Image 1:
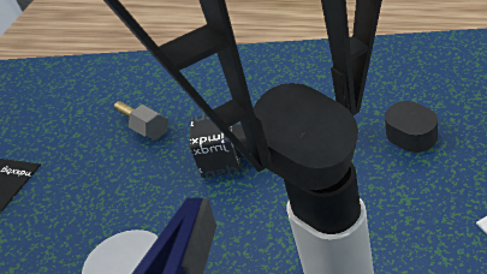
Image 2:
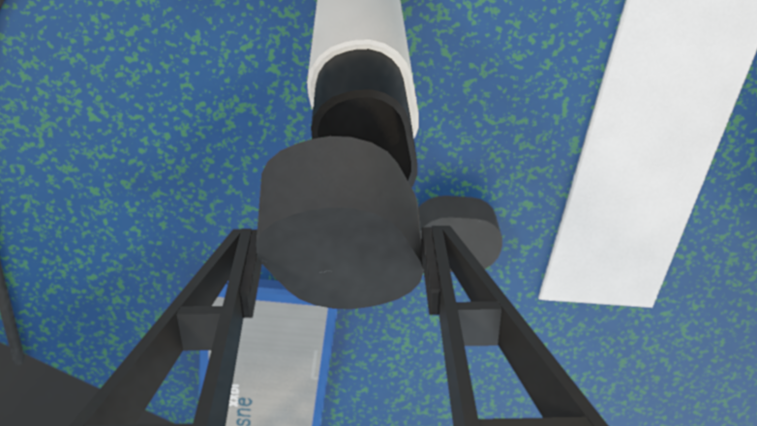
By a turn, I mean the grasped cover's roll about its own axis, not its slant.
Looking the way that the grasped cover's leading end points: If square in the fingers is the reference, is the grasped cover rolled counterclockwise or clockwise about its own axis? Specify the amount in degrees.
counterclockwise, 21°
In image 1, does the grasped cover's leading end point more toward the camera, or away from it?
away
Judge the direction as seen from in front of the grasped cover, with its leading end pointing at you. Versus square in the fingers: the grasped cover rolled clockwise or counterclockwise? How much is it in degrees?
clockwise, 21°
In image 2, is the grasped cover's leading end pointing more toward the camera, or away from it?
away
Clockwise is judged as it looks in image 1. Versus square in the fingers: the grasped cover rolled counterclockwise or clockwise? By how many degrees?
counterclockwise, 21°
